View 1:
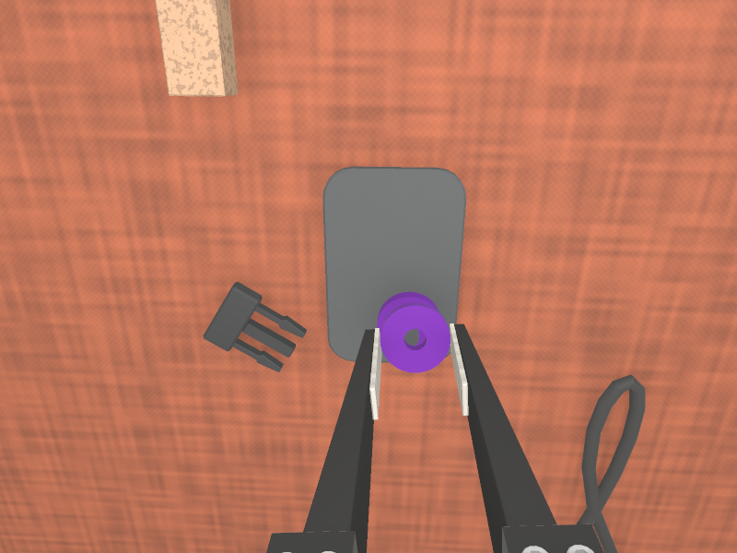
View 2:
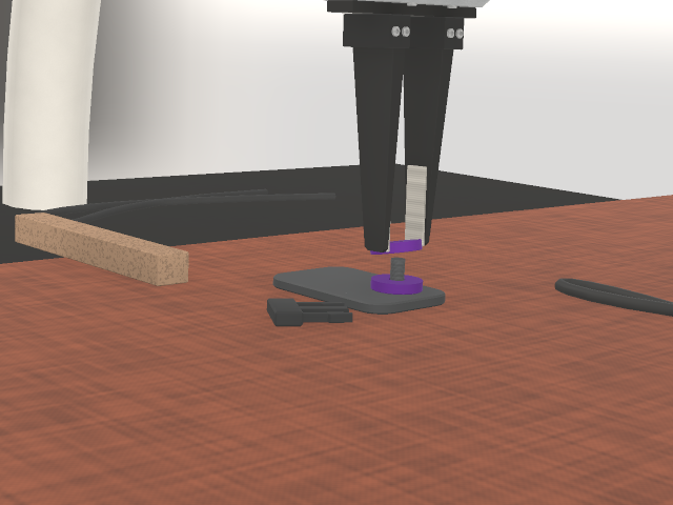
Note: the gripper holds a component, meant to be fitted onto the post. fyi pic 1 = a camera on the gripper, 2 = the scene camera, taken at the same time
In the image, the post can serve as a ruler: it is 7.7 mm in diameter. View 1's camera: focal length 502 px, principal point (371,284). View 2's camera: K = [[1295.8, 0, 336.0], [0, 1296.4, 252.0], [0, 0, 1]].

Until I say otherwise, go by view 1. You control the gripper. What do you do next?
Tilt the component's rear end 12° farther from the camera, pivoting on its leading end. Shift the component 2 mm left and 3 mm farther from the camera. Then slide it straight on.
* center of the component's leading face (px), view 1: (414,335)
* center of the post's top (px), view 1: (409,338)
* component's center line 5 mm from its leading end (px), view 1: (415,339)
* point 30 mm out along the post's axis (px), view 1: (411,380)
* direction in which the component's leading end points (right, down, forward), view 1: [0.05, -0.20, 0.98]
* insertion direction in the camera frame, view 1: [0.05, -0.40, 0.92]
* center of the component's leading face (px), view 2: (396,252)
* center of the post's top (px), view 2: (398,258)
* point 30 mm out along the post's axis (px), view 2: (401,203)
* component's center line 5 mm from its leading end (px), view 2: (395,242)
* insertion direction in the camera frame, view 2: [-0.04, 0.98, 0.18]
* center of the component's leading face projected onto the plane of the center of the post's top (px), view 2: (396,257)
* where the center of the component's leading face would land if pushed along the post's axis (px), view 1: (414,331)
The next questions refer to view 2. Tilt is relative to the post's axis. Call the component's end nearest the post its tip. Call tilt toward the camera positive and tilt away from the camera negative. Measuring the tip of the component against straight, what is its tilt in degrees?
+8°
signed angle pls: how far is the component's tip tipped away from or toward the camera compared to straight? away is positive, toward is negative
-8°
